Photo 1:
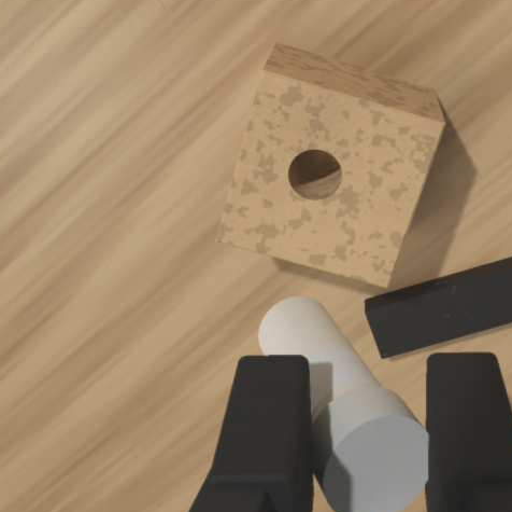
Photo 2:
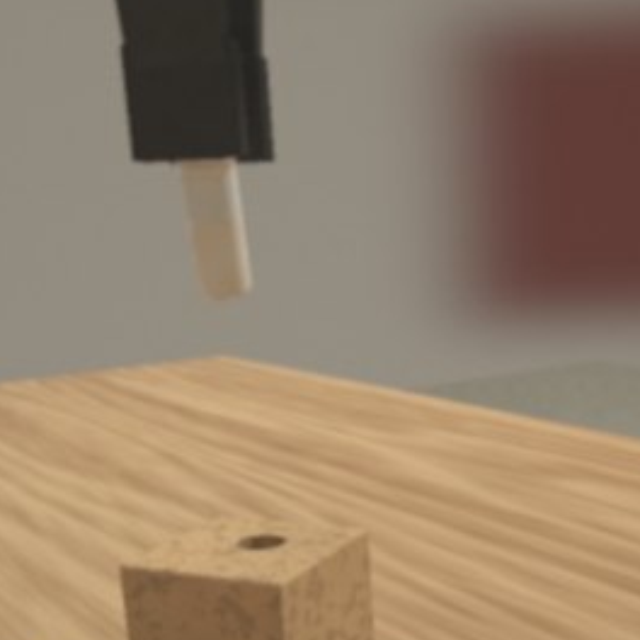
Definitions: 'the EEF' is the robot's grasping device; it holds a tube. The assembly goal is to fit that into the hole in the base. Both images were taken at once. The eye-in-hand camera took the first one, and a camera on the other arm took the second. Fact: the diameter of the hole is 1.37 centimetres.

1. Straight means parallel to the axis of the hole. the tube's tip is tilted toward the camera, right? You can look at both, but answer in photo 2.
no
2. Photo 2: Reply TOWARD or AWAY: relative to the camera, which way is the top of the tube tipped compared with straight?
TOWARD
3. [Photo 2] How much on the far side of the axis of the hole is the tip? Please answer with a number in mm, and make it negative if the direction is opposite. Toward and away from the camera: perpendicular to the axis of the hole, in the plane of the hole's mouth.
1.3
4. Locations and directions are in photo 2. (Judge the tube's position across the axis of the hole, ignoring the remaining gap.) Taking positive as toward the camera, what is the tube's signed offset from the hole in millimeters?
-1.3 mm
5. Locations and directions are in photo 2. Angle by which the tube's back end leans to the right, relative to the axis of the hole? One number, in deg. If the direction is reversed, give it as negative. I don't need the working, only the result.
-3
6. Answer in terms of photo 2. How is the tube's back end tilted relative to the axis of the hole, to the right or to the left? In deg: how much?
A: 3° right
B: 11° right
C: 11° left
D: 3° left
D
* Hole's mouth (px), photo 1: (315, 175)
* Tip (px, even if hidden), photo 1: (293, 328)
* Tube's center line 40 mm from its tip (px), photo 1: (378, 467)
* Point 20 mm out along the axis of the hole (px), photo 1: (310, 206)
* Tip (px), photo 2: (225, 290)
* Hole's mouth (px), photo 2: (260, 542)
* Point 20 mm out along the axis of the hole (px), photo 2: (254, 469)
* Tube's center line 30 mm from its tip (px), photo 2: (207, 171)
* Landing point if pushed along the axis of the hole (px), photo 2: (248, 542)
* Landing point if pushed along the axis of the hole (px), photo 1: (314, 188)
